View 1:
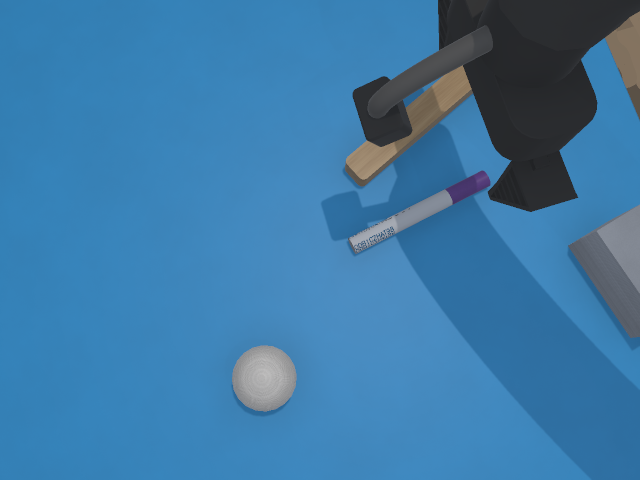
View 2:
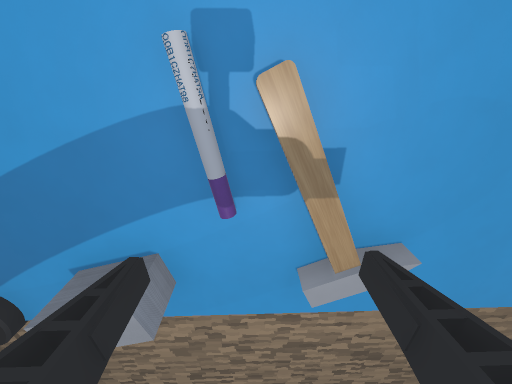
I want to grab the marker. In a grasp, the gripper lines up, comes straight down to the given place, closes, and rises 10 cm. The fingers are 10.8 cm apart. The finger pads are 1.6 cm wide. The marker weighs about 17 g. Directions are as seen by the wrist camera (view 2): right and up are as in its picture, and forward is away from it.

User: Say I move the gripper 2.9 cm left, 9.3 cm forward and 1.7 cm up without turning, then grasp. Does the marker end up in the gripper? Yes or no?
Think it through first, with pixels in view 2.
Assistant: Open fingertips: (169, 214) and (281, 212)
Their height above the table: 0.5 cm
Way in: clear.
The fingers overlap it by 1.1 cm from their tips.
Width at the pads: 1.6 cm
Once gripped, the pads press on it about 5° from head-on.
Weight: about 17 g
Center of mass: (206, 141), 6.7 cm horizontally from the middle of where it's gripped
The pads can hold that.
Answer: Yes
